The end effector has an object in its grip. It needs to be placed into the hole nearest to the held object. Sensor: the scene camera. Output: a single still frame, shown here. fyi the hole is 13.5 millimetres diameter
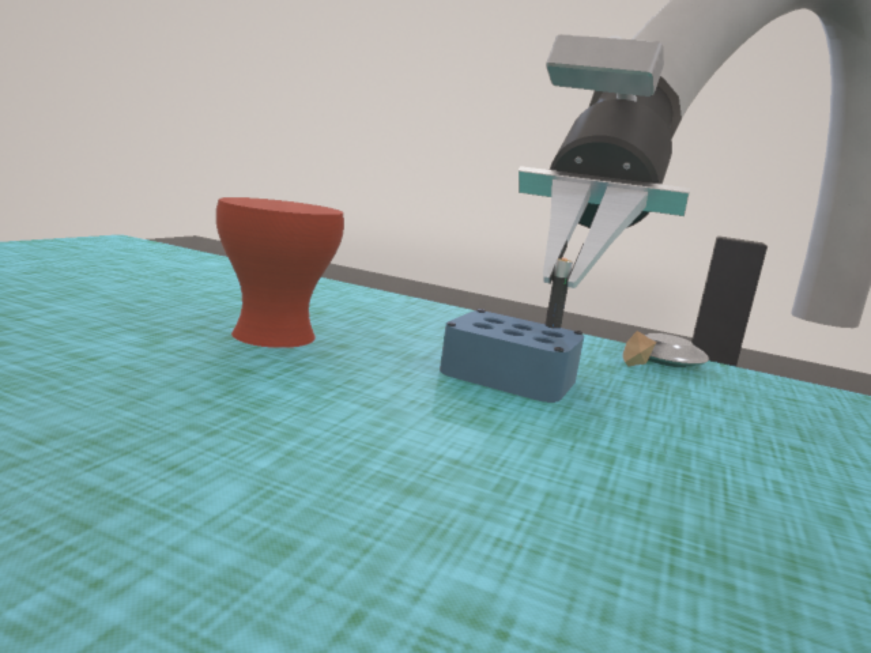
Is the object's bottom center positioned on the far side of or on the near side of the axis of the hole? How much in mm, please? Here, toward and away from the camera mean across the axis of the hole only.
Unclear from this view: somewhere between 10 mm to the near side and 6 mm to the far side. A closer look or another angle would help.
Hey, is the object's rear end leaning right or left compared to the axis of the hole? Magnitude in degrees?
0°
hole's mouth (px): x=552, y=333
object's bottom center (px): x=552, y=326
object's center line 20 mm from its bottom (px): x=558, y=296
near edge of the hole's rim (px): x=552, y=336
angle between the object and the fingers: 56°
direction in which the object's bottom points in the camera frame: [-0.12, 0.96, 0.25]
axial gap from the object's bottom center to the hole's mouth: 5 mm
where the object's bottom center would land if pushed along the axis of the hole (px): x=551, y=333
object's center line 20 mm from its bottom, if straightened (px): x=558, y=297
